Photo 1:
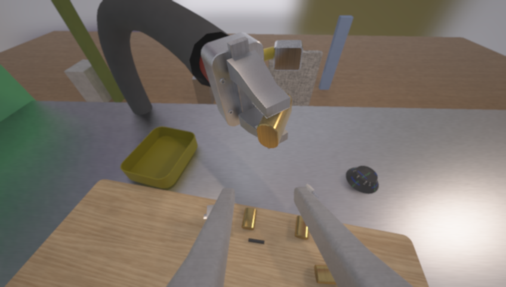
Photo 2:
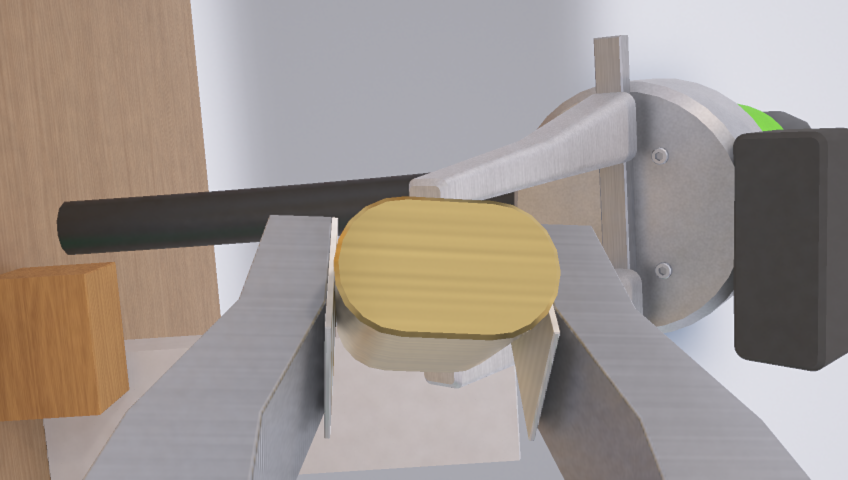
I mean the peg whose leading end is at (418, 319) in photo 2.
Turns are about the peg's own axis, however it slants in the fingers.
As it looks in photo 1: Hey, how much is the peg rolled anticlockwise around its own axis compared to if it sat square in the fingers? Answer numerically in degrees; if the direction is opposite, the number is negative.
1.0
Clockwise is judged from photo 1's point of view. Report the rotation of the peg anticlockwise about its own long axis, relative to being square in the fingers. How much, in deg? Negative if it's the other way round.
1.0
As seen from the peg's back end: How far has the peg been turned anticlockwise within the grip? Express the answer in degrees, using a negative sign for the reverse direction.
-1.0
